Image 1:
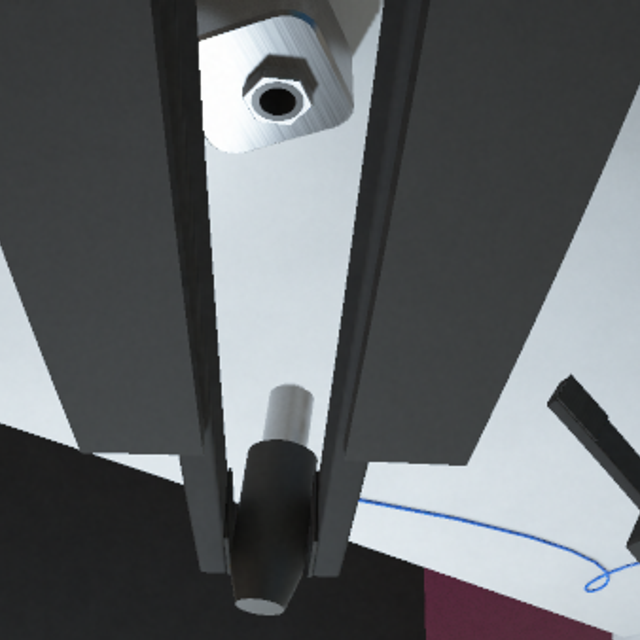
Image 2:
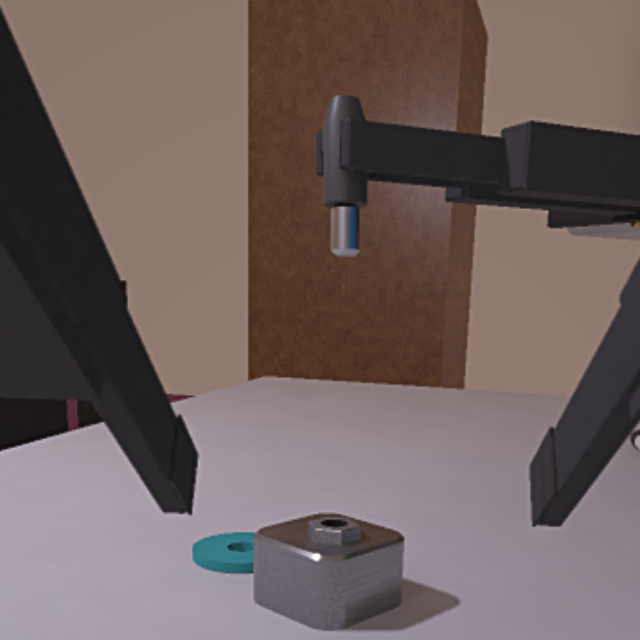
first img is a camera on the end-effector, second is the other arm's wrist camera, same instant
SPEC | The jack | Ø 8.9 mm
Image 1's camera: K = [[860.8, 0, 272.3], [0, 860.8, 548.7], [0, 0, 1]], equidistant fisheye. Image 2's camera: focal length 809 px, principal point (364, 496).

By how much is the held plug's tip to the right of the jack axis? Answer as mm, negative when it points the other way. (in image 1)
5.1
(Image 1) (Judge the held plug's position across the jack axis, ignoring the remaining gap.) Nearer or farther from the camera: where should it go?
nearer
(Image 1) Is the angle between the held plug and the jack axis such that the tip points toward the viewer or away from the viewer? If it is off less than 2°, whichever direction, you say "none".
none
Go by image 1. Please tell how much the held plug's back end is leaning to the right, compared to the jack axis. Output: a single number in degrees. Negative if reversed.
-6
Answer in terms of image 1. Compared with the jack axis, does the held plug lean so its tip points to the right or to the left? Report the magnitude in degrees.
6° right
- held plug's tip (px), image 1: (292, 391)
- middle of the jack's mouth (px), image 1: (277, 101)
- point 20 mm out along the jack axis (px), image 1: (275, 155)
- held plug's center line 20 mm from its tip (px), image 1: (278, 487)
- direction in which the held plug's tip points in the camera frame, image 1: [0.14, -0.92, 0.37]
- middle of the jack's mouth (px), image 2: (334, 523)
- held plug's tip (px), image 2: (345, 255)
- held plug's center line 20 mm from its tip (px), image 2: (345, 183)
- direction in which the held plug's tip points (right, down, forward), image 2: [0.00, 0.99, 0.15]
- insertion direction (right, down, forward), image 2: [-0.04, 0.97, 0.25]
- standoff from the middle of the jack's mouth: 83.0 mm
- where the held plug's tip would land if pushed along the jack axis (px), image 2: (337, 528)
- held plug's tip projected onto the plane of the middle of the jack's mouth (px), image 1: (298, 105)
